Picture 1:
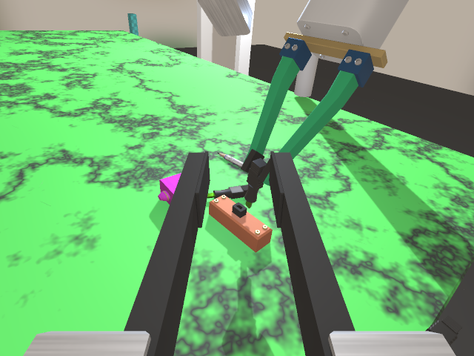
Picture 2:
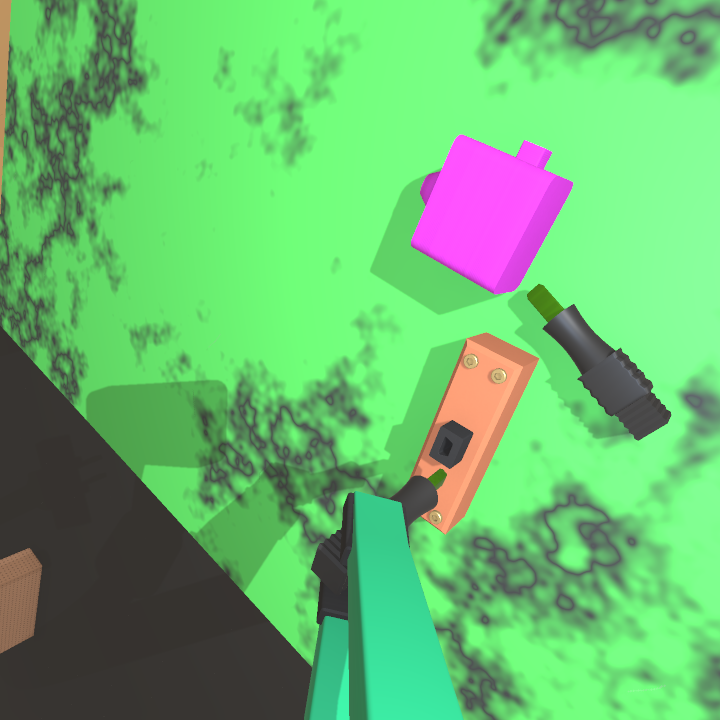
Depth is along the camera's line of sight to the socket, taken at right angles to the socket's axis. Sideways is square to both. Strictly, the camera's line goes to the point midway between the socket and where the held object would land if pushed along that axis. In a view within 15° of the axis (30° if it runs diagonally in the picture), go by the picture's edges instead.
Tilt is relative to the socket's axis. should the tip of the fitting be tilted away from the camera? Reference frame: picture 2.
yes
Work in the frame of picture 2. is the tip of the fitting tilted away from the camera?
no
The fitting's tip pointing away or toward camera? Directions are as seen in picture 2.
toward
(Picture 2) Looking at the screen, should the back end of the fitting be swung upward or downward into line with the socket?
upward
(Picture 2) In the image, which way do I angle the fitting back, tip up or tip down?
Tip down
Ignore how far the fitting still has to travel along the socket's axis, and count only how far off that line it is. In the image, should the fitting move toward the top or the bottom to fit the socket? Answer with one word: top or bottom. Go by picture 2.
top
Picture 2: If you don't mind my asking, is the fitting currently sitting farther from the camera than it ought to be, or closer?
farther
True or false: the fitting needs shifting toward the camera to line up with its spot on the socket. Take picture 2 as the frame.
True
